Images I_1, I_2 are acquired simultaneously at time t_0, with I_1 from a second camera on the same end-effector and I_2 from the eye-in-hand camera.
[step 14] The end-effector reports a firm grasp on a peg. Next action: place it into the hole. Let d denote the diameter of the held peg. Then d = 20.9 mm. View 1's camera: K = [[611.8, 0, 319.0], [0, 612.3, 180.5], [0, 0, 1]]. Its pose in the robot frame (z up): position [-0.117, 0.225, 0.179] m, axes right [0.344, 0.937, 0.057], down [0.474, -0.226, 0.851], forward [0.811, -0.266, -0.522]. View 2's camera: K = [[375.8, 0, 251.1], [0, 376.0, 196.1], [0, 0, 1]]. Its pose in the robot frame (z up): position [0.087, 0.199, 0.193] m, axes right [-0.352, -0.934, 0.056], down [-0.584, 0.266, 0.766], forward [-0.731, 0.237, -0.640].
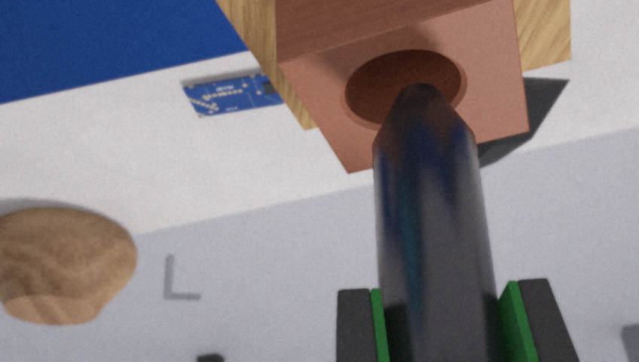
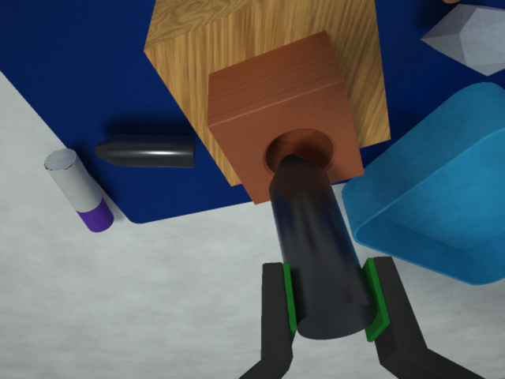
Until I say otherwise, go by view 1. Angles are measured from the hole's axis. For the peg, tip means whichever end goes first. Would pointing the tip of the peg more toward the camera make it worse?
Yes
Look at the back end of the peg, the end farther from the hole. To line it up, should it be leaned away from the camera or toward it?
Toward it
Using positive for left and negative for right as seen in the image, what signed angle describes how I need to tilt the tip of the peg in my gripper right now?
4.1°
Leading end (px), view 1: [418, 95]
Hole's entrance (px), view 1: [403, 94]
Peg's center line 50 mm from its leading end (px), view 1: [439, 328]
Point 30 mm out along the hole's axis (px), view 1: [423, 216]
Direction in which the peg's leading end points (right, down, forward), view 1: [0.00, -0.88, 0.48]
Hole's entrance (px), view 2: [299, 157]
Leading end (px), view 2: [291, 162]
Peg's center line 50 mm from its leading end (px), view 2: [325, 282]
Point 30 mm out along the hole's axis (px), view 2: [312, 224]
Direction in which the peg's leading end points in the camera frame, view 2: [-0.12, -0.73, 0.68]
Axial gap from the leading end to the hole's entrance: 1 mm
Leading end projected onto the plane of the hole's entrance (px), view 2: [291, 160]
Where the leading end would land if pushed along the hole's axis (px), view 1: [417, 90]
